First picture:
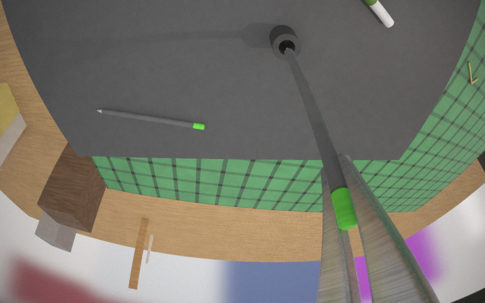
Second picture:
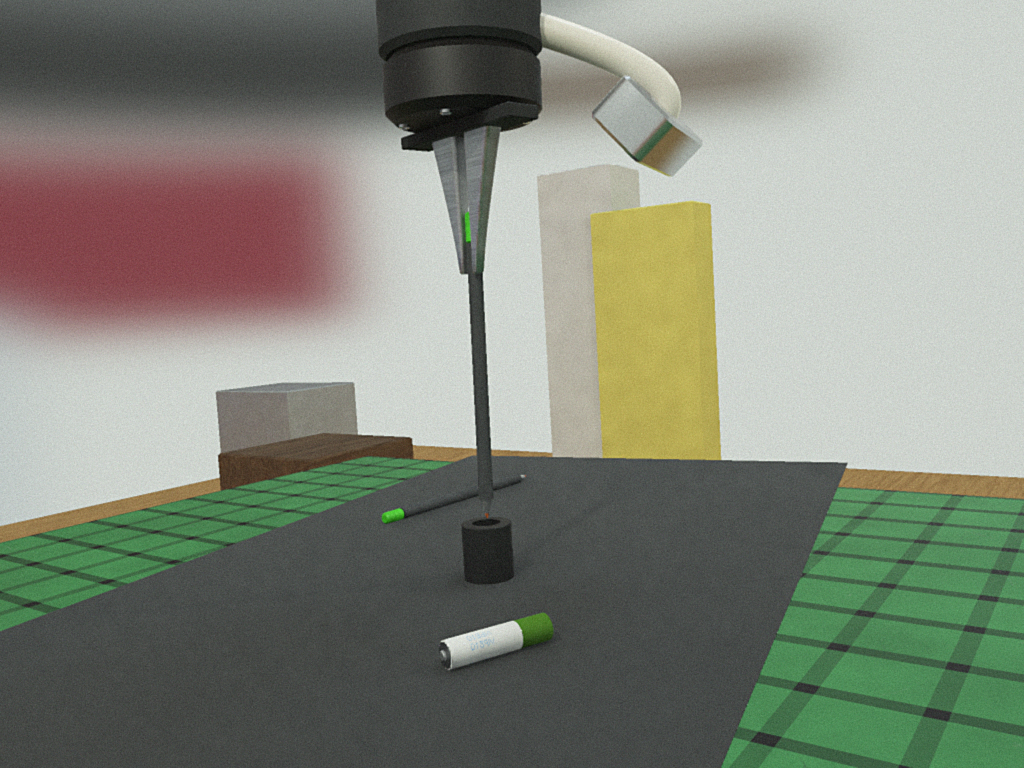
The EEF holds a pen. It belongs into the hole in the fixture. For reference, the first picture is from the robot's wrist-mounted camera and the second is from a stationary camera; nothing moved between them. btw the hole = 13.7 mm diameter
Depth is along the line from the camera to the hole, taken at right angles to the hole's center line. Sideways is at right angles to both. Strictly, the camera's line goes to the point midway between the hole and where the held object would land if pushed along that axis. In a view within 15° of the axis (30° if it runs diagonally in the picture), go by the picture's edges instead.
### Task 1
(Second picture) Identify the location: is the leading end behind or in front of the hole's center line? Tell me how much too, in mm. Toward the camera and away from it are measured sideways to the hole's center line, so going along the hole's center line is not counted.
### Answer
0 mm

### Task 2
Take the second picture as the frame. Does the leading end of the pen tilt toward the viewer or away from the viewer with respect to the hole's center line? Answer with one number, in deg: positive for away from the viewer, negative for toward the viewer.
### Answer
1
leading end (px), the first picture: [286, 48]
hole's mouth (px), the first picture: [286, 47]
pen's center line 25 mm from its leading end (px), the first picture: [292, 60]
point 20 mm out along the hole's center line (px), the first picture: [291, 57]
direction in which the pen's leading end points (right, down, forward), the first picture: [0.00, -0.75, 0.67]
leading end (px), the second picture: [487, 517]
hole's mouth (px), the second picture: [486, 522]
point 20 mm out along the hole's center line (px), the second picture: [483, 481]
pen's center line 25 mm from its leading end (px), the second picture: [484, 466]
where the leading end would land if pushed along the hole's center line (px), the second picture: [487, 522]
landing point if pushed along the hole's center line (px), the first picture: [286, 47]

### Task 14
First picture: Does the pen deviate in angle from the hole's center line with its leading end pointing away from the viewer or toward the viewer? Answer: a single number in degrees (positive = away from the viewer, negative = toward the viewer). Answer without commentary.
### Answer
1
